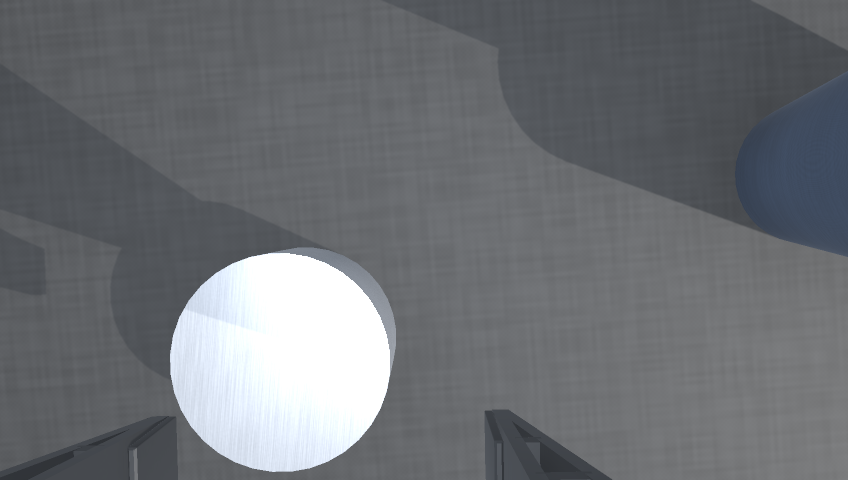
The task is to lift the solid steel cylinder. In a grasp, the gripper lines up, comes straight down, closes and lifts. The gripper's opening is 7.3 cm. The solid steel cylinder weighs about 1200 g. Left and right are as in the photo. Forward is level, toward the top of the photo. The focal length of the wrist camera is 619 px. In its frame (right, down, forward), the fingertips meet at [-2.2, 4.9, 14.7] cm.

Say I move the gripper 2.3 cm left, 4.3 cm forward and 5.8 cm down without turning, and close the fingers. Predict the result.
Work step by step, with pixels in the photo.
Open fingertips: [177, 254] and [399, 250]
Their height above the table: 3.2 cm
Way in: clear.
The fingers overlap it by 1.1 cm from their tips.
They meet a corner or a slope.
That's too steep for friction to hold.
Answer: It slips out as the fingers close.
